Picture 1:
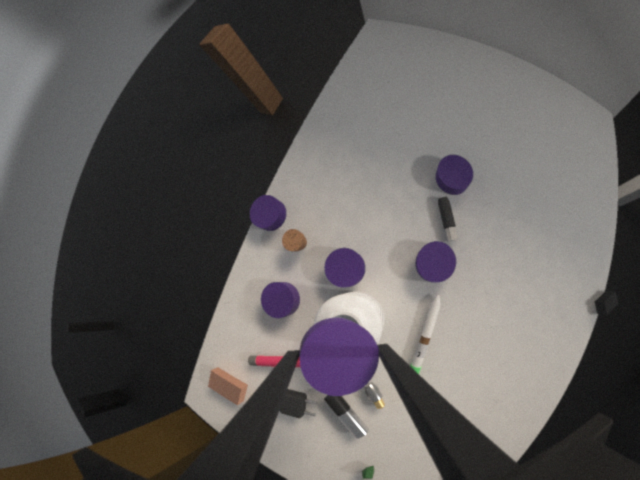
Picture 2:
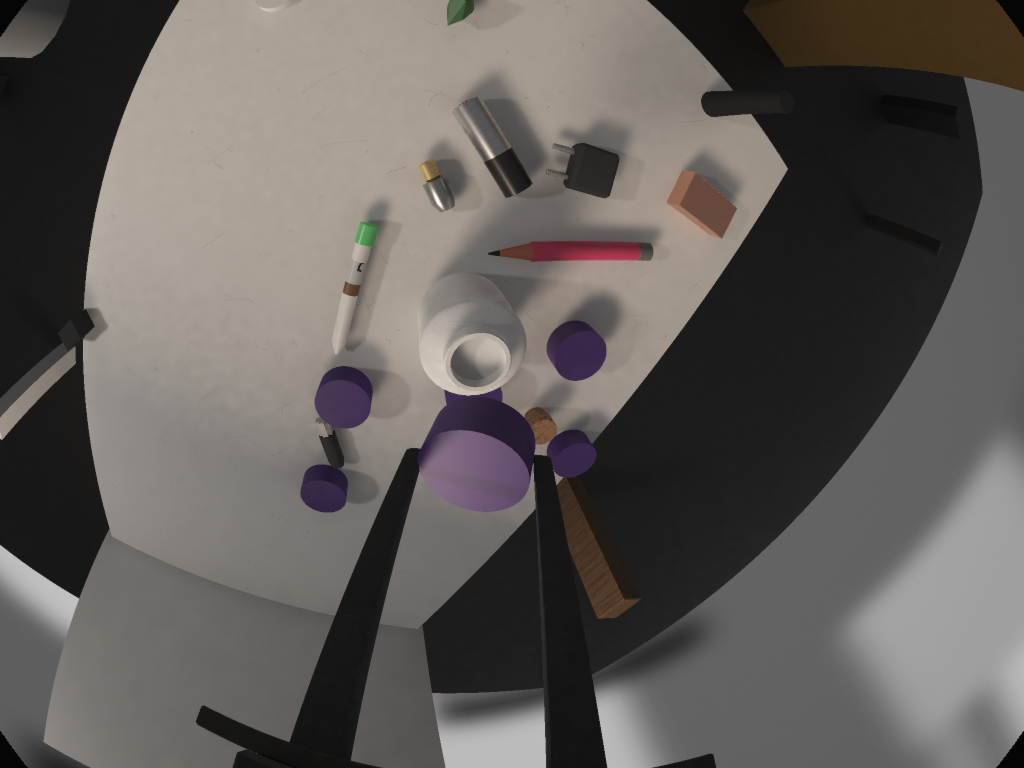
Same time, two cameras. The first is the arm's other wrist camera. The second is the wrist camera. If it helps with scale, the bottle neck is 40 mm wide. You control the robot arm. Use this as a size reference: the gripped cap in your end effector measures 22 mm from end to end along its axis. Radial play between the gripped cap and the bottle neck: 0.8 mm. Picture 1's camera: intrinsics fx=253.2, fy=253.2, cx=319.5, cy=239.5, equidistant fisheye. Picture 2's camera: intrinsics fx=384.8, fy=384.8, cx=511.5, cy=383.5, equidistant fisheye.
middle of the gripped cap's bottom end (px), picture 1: (334, 351)
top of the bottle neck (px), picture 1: (343, 332)
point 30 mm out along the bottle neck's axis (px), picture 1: (335, 339)
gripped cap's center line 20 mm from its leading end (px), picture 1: (339, 359)
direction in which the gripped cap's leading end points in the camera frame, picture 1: [-0.09, 0.21, 0.97]
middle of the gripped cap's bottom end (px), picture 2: (483, 439)
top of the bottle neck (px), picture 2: (478, 363)
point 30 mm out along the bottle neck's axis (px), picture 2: (487, 390)
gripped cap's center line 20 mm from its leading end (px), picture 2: (473, 472)
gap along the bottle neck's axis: 68.0 mm
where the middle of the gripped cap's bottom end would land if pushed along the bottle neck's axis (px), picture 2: (463, 364)
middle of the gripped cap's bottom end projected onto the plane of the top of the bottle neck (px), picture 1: (352, 331)
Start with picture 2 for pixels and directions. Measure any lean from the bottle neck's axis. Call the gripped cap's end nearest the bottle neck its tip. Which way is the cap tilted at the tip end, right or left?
Right
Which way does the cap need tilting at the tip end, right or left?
Left
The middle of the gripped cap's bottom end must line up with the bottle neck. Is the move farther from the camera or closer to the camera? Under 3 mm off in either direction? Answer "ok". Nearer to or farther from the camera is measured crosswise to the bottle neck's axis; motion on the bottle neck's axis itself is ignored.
ok
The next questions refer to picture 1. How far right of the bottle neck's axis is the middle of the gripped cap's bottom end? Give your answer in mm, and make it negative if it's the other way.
8.6
